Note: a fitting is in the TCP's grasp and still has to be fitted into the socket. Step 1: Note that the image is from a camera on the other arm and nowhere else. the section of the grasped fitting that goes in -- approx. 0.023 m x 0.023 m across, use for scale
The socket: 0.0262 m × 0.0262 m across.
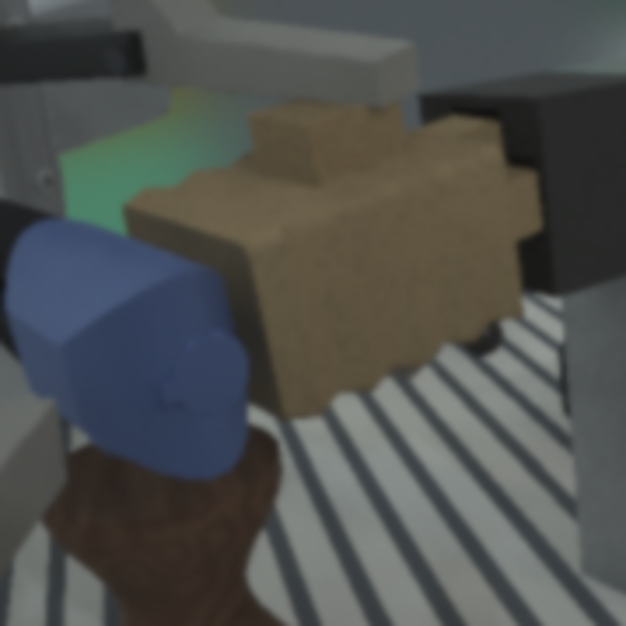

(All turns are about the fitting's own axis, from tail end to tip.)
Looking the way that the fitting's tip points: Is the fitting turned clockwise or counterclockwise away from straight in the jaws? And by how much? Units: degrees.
counterclockwise, 6 deg
